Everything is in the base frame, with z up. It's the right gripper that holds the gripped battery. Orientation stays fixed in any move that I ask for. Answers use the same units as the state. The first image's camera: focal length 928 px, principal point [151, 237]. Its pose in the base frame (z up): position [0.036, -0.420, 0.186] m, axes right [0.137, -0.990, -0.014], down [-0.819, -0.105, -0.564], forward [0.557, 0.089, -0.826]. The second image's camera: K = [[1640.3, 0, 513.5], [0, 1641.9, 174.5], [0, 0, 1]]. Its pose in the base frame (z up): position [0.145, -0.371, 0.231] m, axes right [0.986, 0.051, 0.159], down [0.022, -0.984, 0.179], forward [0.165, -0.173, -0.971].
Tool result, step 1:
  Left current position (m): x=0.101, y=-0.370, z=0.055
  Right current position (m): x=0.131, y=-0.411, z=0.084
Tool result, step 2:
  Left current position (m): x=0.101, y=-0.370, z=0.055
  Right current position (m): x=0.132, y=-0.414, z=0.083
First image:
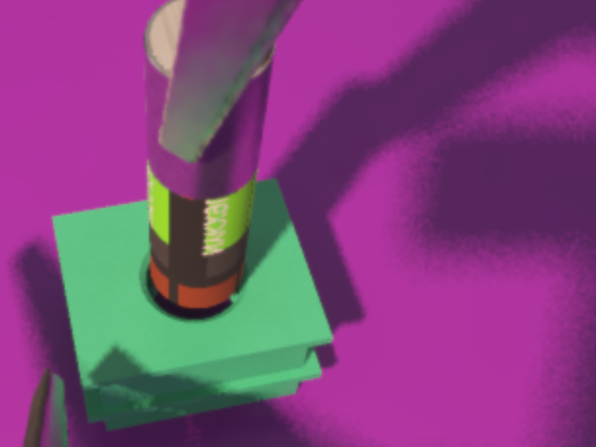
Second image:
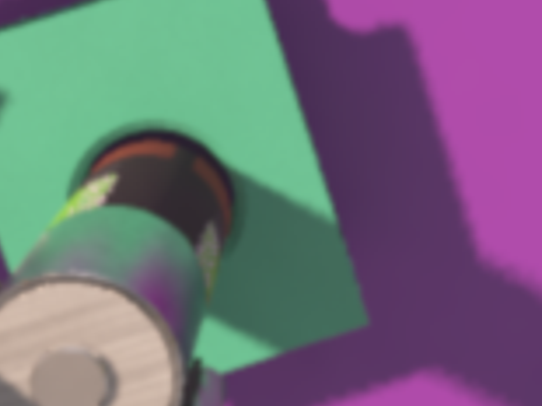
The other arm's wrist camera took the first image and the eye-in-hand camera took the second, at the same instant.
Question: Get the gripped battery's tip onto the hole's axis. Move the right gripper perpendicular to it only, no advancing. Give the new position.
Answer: x=0.132, y=-0.414, z=0.083
